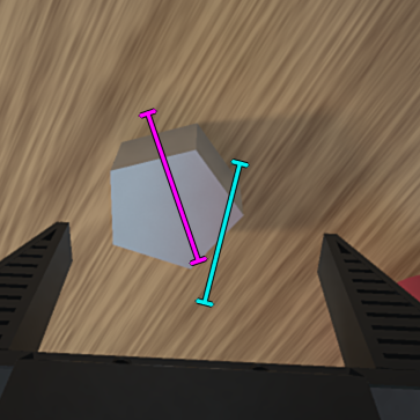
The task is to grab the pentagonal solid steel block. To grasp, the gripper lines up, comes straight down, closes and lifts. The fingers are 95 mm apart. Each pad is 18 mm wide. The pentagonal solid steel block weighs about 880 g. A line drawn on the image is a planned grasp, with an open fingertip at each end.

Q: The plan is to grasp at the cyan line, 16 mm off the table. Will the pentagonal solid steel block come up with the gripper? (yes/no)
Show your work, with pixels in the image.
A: Open fingertips: (204, 302) and (239, 163)
Way in: clear.
The fingers overlap it by 19 mm from their tips.
They meet a corner or a slope.
That's too steep for friction to hold.
Answer: no
